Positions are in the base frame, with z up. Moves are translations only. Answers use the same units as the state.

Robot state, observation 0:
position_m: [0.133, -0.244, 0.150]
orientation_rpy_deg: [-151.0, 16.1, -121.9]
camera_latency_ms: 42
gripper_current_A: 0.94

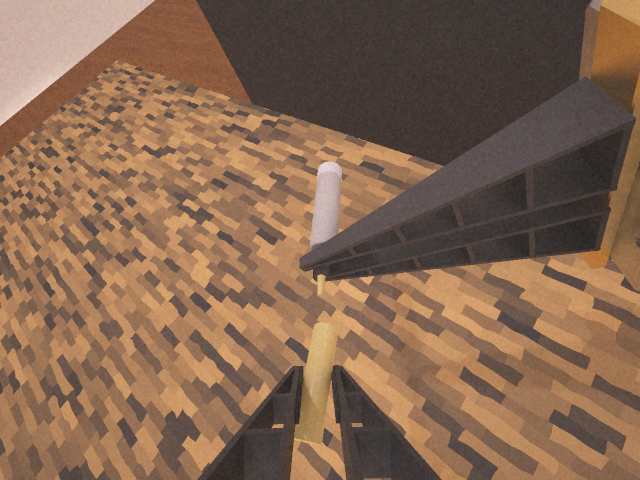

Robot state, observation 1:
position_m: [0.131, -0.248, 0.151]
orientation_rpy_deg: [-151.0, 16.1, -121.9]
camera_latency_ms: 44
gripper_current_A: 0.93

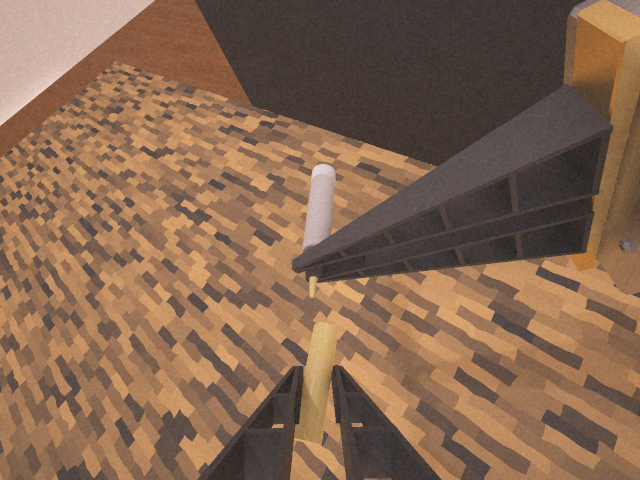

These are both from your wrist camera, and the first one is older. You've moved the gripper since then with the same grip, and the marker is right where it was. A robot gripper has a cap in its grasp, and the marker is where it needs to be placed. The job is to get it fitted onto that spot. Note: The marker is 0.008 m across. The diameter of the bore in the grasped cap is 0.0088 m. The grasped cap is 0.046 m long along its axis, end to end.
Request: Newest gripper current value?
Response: 0.93 A

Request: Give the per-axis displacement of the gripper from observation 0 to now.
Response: [-0.002, -0.004, 0.001]
